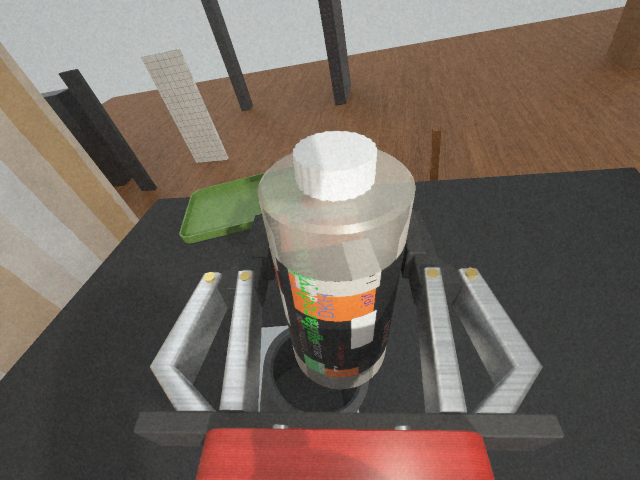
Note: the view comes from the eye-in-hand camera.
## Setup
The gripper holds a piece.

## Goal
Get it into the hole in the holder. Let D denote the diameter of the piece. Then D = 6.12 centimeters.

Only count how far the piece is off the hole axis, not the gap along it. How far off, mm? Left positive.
-10 mm
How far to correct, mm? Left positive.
10 mm
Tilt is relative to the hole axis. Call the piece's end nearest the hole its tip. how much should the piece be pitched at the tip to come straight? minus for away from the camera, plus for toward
+8°
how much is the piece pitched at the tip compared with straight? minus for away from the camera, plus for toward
-8°
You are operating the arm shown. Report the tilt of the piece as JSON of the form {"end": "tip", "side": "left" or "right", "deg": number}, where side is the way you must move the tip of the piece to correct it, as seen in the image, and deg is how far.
{"end": "tip", "side": "left", "deg": 10}
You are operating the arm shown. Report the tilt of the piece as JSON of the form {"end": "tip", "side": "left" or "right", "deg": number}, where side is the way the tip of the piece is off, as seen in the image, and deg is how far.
{"end": "tip", "side": "right", "deg": 10}
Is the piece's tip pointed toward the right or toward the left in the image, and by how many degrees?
Toward the right, 10°
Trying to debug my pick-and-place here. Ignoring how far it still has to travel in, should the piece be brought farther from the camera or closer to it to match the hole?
Closer
